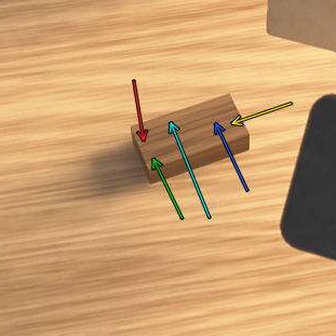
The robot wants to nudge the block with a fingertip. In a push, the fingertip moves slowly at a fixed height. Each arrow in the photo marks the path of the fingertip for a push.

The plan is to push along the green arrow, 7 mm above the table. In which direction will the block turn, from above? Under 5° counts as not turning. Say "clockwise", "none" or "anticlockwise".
clockwise
